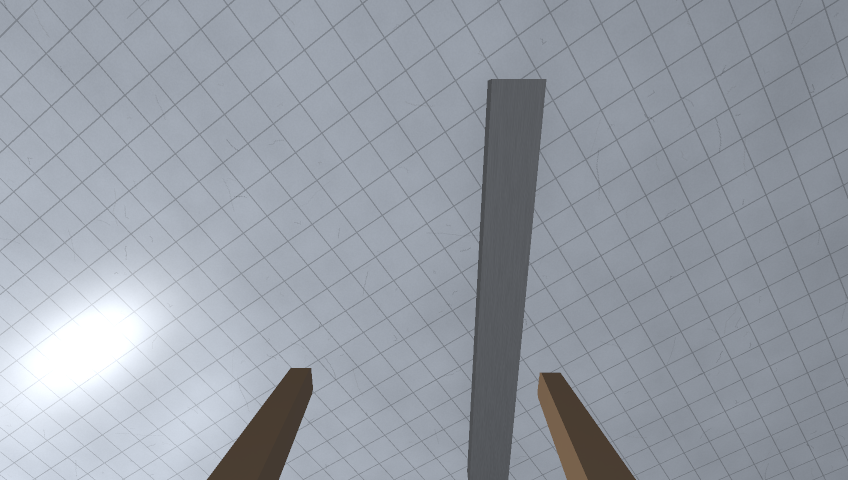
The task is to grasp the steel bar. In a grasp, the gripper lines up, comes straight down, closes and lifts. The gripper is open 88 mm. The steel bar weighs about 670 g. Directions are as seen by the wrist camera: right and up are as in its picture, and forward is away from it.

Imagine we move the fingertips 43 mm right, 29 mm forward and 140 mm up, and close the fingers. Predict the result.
The fingers miss it, and close on air.

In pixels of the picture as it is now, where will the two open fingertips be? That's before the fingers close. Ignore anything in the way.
[422, 52] and [614, 54]
